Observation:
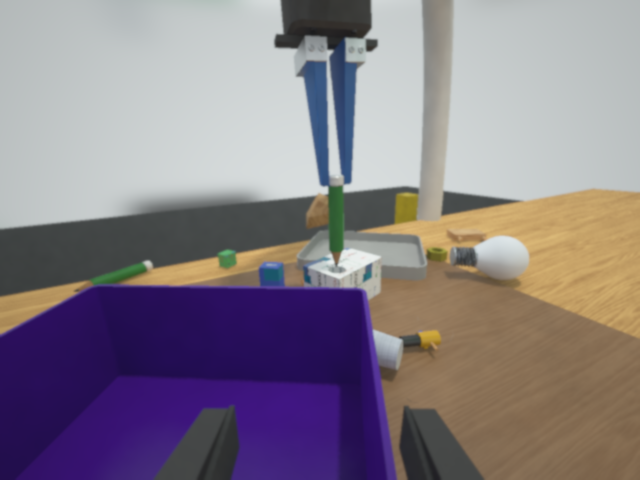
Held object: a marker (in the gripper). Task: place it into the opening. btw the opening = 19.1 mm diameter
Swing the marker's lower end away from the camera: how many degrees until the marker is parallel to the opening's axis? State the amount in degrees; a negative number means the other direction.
0
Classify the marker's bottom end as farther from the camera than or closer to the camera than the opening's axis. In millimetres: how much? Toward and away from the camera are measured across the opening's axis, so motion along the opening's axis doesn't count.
Unclear from this view: somewhere between 7.0 mm closer and 4.0 mm farther. A closer look or another angle would help.
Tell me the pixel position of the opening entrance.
[337, 269]
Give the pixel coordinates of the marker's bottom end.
[336, 266]
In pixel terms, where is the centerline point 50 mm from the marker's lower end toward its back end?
[336, 219]
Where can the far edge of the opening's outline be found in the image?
[337, 266]
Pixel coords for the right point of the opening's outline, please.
[346, 269]
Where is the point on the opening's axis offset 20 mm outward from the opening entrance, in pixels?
[337, 251]
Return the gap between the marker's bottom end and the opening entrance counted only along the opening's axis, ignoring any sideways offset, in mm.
2.5 mm
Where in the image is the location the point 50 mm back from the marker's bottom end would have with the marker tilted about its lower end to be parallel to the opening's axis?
[336, 219]
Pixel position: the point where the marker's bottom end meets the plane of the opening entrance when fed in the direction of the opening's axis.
[336, 268]
